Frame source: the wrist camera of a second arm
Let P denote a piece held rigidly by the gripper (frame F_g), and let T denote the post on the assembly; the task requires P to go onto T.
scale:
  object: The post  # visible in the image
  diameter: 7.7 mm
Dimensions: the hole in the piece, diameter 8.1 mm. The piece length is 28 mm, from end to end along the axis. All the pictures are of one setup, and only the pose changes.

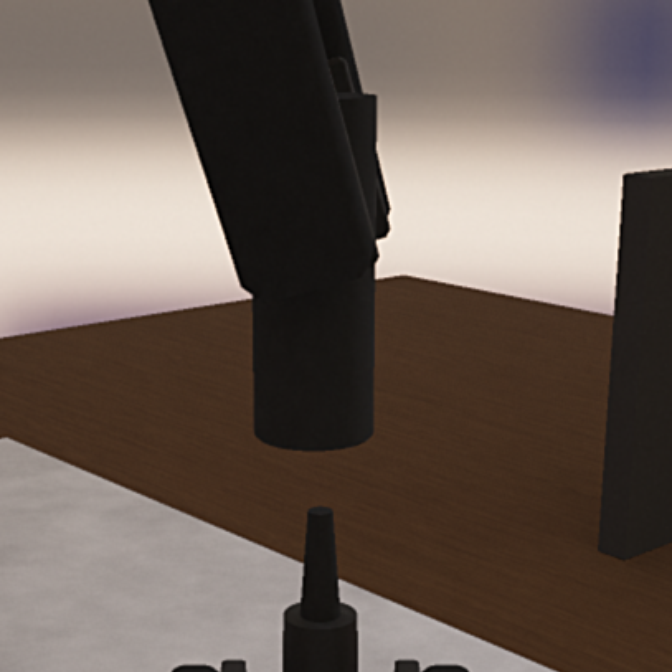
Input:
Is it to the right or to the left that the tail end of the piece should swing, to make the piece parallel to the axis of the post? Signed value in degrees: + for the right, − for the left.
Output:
0
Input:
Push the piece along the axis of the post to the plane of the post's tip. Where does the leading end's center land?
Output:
(313, 526)
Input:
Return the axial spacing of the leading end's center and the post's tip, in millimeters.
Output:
8.4

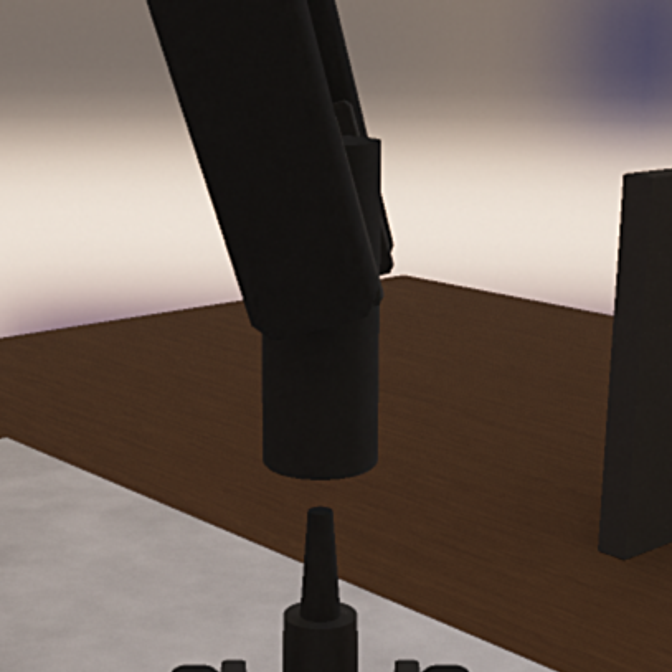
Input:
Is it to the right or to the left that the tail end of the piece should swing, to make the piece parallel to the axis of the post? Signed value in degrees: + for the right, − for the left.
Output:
0
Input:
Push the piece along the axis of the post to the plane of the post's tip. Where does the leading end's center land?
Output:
(320, 510)
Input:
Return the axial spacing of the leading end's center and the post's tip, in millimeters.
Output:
4.5

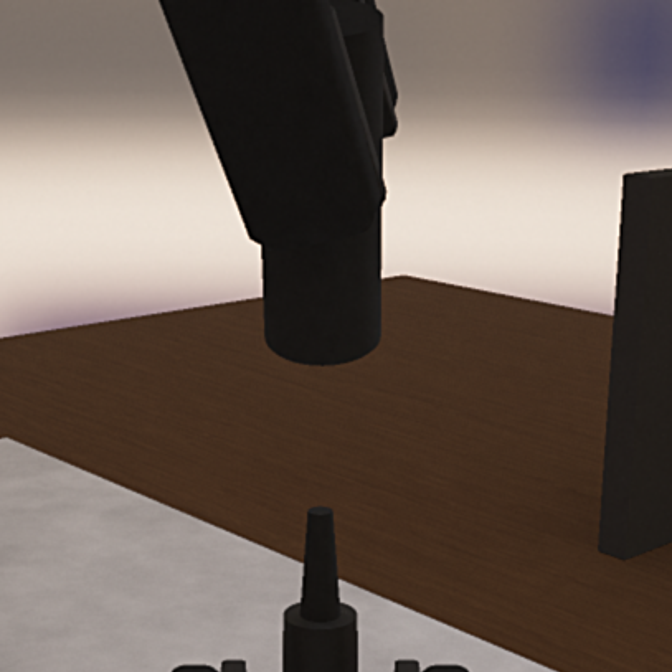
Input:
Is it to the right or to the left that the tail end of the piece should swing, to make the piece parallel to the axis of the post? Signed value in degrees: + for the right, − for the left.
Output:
1
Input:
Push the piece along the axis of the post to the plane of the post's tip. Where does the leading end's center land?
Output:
(322, 505)
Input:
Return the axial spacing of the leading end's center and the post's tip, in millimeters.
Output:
15.6

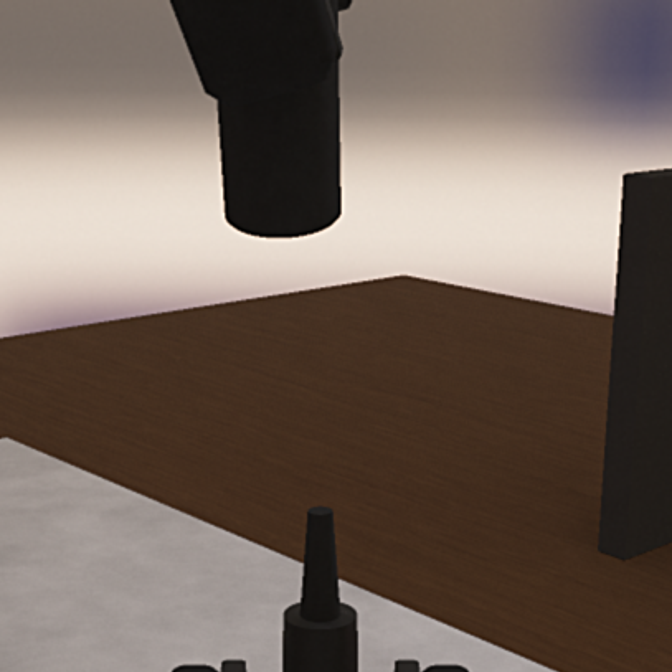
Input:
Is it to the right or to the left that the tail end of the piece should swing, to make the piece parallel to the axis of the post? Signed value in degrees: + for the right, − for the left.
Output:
2
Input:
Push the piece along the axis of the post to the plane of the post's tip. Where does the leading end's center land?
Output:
(285, 497)
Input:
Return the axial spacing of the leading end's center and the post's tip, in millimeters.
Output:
26.1

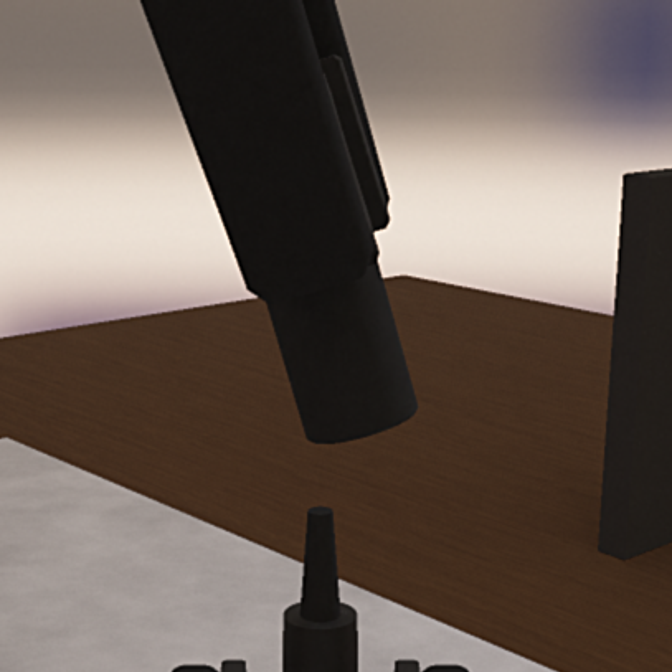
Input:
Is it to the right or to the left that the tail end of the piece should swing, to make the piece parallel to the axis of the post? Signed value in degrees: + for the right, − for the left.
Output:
16
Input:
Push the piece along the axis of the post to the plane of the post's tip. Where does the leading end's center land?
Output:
(362, 513)
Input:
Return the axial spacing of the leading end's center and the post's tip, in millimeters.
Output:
8.3

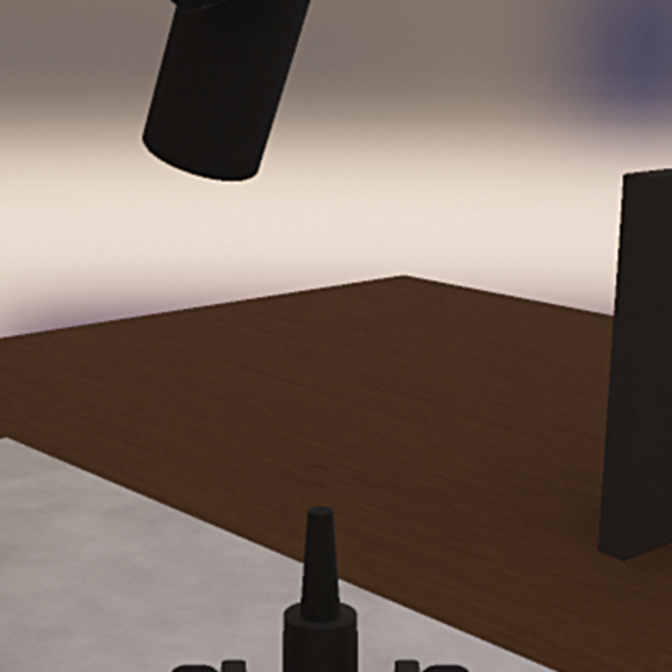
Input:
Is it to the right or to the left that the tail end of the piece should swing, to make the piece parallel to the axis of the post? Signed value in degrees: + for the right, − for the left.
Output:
-17
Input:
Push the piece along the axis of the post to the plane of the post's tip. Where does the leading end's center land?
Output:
(207, 504)
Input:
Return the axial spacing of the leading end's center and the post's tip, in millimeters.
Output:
31.4

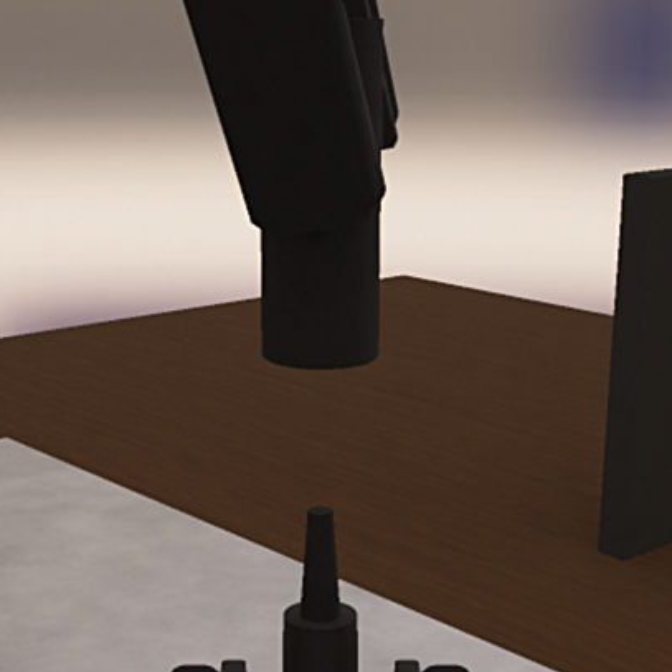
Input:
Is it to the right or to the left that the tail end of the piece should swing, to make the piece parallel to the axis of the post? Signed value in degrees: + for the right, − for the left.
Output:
0
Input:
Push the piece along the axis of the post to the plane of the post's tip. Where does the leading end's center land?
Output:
(320, 510)
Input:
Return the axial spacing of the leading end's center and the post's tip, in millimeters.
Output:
14.3

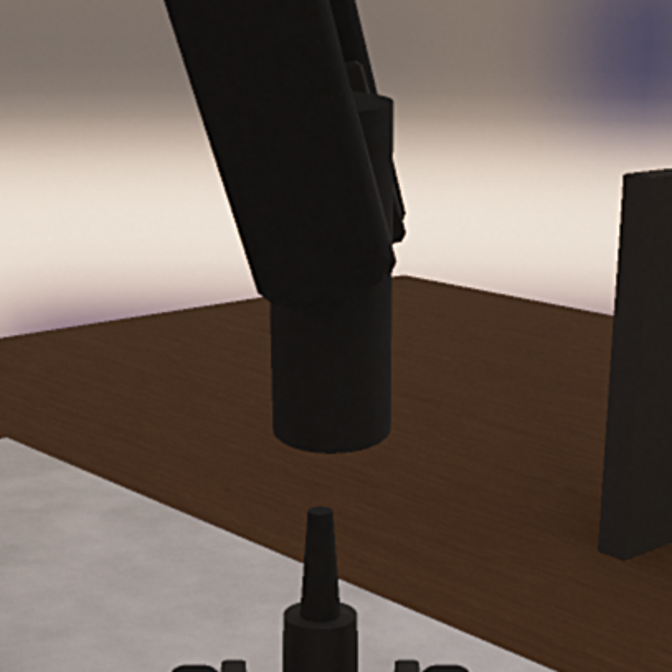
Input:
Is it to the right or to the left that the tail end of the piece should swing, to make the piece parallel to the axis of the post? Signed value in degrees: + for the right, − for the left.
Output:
1
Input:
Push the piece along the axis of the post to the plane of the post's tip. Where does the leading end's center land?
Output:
(331, 519)
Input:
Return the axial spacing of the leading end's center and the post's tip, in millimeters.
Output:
8.1
